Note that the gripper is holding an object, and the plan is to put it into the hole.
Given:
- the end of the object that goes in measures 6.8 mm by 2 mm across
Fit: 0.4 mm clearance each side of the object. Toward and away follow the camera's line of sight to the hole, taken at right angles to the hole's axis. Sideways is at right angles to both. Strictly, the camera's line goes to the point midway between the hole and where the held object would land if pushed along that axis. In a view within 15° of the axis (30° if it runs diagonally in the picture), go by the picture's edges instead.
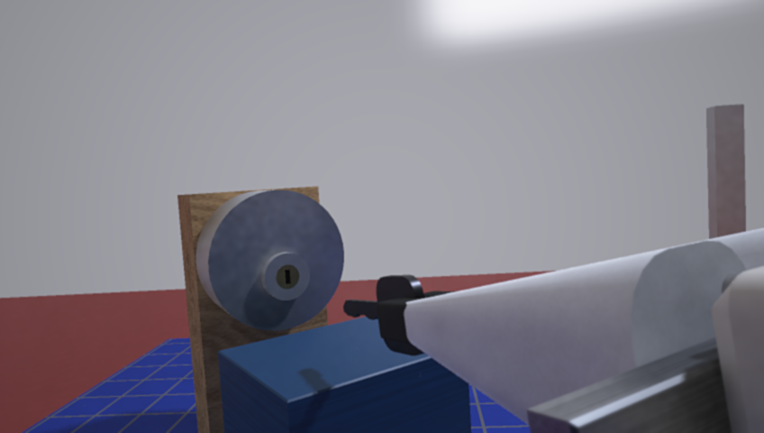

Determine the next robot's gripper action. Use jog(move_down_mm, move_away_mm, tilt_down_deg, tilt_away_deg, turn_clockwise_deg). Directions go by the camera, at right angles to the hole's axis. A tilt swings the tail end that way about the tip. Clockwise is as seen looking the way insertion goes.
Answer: jog(-3.8, 7.4, 7, 4, 1)

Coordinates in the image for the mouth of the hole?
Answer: (287, 276)

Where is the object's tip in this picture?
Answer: (345, 308)

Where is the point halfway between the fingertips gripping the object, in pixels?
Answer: (409, 314)

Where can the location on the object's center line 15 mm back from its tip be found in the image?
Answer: (364, 310)

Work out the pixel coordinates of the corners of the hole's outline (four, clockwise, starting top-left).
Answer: (284, 270), (289, 269), (290, 283), (285, 284)

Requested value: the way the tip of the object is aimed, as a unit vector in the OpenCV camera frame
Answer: [-0.48, 0.11, 0.87]

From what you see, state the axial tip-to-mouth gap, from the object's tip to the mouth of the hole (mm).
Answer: 85.9

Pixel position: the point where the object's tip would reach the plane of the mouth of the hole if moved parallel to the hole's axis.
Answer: (272, 278)
